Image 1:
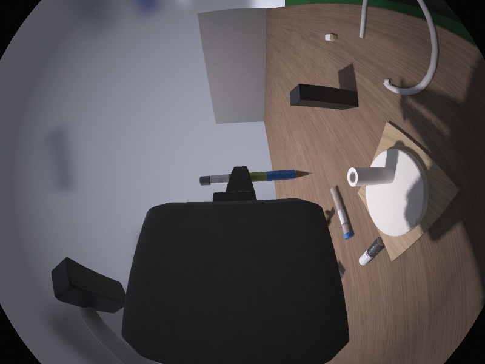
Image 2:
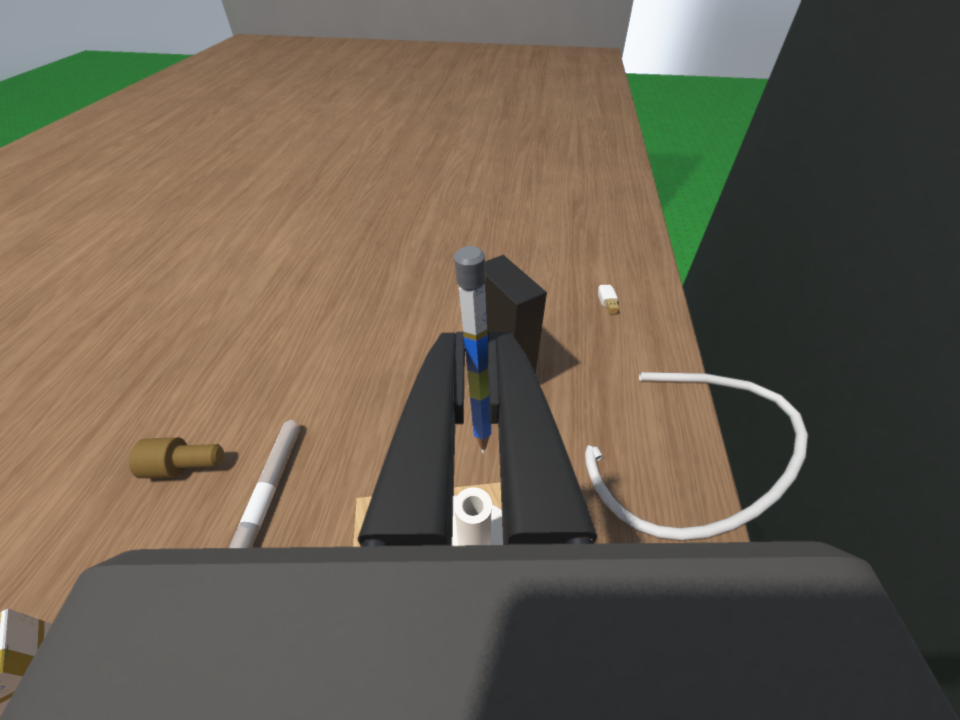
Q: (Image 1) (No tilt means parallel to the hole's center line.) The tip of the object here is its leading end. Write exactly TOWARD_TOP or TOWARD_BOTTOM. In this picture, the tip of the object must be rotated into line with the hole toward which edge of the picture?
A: TOWARD_BOTTOM

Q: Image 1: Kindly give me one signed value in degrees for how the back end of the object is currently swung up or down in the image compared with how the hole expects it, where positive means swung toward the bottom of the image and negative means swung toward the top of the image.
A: +2°

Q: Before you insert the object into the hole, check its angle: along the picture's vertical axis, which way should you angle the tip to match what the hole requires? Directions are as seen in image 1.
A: Down

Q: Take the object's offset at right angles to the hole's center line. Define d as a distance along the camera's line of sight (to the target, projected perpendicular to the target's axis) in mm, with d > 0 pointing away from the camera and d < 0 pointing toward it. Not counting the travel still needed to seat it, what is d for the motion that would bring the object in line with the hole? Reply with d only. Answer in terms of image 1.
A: 2.0

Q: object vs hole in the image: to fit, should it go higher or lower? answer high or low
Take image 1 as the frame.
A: low

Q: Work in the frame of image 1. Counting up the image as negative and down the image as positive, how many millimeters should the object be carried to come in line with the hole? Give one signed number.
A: +4.6 mm

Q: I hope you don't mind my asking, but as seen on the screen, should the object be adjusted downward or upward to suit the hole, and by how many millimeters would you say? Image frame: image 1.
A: Downward, 4.6 mm

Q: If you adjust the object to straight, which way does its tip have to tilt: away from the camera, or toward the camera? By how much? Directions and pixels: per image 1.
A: Away from the camera, 2 degrees

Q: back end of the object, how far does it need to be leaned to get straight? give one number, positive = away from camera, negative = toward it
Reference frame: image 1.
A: -2°

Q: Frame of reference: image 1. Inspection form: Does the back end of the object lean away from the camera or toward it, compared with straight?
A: The back end leans 2° away from the camera.
